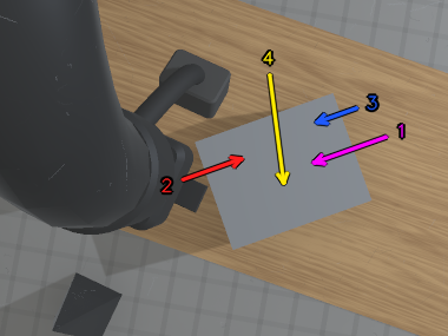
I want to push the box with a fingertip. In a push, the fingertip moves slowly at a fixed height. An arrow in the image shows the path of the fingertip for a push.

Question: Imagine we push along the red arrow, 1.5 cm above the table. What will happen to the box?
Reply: It slides, and turns clockwise by about 10° (seen from above).
